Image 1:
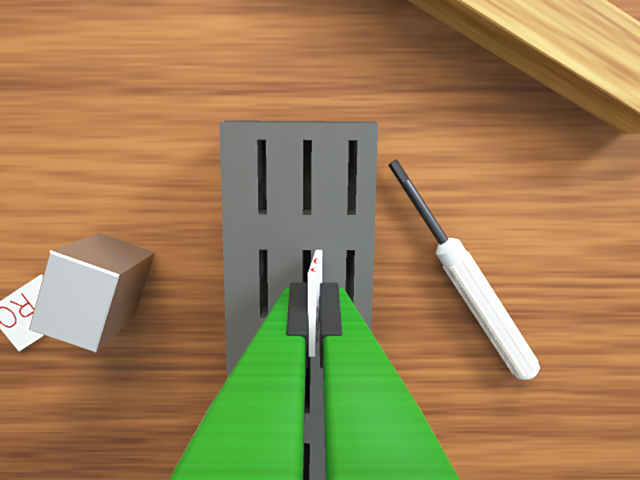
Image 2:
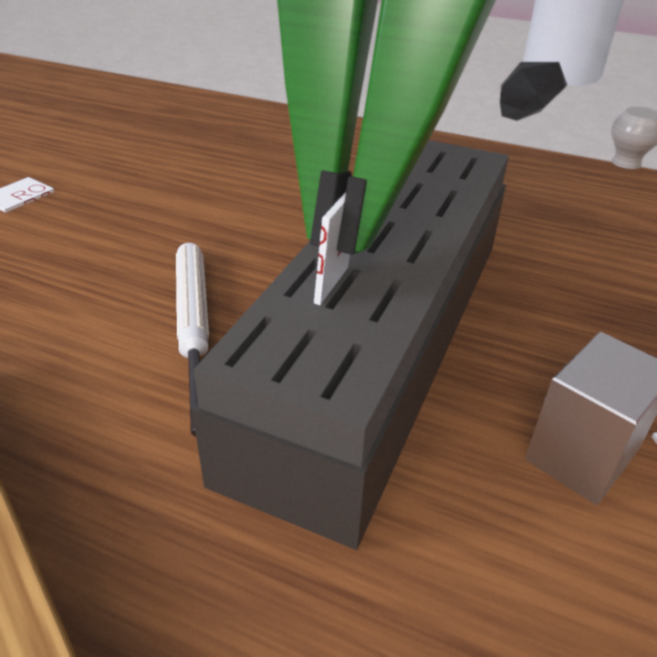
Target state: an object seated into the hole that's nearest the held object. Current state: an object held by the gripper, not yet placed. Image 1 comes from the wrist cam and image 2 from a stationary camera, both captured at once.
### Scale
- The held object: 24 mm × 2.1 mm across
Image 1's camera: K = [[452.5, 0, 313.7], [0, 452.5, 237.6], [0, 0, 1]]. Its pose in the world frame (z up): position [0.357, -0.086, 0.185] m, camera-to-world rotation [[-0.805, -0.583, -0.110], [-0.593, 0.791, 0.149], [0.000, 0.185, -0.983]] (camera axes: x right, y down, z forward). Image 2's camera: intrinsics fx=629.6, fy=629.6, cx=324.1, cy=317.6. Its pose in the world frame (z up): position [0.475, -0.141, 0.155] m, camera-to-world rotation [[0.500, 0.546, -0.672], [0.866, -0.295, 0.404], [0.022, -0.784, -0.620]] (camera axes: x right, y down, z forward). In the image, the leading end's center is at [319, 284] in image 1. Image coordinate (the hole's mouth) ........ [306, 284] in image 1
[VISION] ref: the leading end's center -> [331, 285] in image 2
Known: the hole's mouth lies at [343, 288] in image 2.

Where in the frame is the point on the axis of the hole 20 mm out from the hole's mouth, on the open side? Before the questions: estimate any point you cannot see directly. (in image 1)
[305, 303]
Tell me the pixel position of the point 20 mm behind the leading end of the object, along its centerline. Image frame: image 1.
[315, 302]
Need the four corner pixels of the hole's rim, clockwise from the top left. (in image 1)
[302, 249], [311, 249], [310, 318], [302, 318]
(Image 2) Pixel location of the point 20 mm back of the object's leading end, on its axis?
[337, 234]
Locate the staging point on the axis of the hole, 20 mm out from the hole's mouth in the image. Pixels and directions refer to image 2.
[346, 236]
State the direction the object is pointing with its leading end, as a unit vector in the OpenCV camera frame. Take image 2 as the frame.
[-0.09, 0.76, 0.64]
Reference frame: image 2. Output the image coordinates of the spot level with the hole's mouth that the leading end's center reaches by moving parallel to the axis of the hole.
[331, 285]
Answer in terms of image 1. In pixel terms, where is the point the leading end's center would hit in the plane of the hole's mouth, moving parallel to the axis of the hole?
[319, 283]
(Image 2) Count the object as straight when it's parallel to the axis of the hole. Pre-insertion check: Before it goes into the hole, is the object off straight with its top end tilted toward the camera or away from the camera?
Its top end is tilted 2° toward the camera.
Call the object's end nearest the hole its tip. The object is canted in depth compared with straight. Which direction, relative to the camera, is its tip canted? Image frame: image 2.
Away from the camera
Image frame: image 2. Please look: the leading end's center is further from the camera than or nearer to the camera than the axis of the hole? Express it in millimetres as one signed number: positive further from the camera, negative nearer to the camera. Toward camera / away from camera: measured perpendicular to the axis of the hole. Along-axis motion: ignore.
1.3
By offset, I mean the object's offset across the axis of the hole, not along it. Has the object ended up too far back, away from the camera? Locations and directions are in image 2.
Yes
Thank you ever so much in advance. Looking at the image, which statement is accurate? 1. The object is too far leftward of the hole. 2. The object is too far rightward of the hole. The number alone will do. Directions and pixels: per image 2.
1
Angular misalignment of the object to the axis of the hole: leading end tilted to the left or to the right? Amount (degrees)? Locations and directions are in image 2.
4° left
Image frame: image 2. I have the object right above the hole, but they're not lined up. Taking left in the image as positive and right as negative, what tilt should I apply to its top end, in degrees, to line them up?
4°
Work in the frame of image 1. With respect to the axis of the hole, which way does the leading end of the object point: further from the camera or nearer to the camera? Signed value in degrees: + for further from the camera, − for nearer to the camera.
0
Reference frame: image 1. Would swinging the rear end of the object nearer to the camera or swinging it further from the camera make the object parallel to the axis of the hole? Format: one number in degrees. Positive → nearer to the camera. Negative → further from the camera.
0
